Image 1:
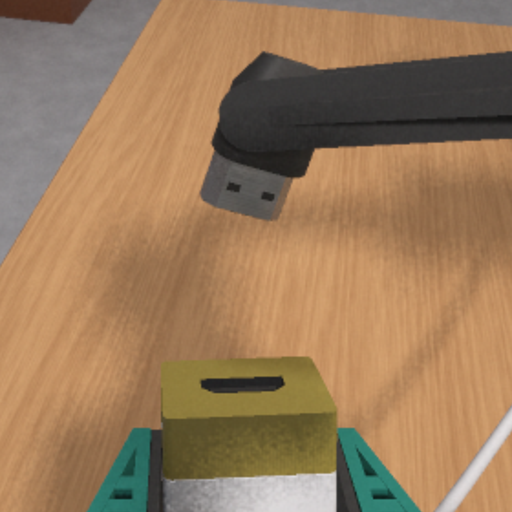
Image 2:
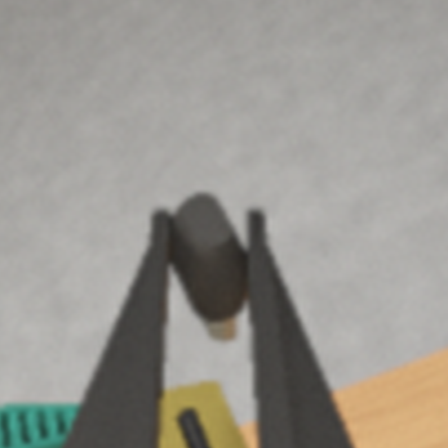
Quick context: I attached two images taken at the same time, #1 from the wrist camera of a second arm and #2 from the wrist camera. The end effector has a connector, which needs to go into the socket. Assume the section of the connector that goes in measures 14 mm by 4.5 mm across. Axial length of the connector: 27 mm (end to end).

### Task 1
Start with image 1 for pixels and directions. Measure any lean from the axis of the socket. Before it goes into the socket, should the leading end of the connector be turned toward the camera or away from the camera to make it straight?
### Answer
toward

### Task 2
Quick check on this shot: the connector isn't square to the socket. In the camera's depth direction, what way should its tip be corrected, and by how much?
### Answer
Toward the camera, 4°

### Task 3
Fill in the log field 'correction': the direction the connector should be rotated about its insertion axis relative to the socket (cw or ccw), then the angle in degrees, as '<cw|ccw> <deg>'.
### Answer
cw 6

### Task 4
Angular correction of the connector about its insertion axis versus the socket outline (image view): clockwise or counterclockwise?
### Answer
clockwise

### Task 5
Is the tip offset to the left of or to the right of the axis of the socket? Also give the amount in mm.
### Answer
0 mm

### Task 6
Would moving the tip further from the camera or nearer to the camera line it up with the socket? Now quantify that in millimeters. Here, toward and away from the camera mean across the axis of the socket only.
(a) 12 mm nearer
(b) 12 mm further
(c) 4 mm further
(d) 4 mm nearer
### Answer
d

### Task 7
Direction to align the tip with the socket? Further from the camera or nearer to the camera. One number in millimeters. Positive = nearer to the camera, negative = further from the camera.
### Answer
+4

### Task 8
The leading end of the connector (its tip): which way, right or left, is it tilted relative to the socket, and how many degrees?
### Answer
Left, 19°

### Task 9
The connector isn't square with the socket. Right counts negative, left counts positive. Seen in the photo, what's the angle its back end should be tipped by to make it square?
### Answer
19°
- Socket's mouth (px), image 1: (243, 384)
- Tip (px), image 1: (239, 209)
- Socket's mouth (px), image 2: (193, 433)
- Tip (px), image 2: (210, 311)
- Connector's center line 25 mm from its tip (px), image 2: (207, 225)
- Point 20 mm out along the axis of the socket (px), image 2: (191, 354)
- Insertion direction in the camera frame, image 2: [0.00, 0.84, 0.54]
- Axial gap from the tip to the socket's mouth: 29 mm
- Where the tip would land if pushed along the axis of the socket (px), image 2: (211, 429)
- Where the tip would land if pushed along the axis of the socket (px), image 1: (240, 373)
